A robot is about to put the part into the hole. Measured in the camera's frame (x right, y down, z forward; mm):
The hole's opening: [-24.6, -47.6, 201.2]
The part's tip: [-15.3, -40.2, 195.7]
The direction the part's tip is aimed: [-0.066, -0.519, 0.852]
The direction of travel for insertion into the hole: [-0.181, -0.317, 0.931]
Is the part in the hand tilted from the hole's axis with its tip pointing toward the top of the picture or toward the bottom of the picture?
Up
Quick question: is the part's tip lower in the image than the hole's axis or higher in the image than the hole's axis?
Lower
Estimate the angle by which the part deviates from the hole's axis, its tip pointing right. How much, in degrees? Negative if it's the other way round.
6
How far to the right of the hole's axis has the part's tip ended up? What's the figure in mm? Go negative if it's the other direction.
7.8
